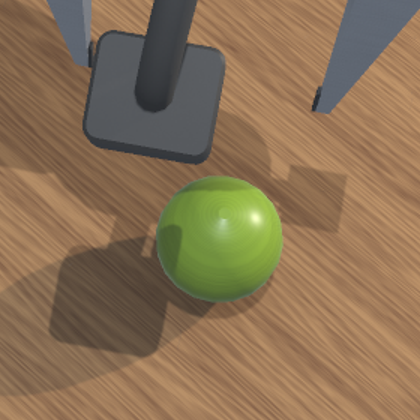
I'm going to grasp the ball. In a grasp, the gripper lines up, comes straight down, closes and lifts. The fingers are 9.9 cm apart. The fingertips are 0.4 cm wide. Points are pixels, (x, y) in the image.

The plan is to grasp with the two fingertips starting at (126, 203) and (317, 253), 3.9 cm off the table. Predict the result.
It's held firmly, and lifts cleanly.
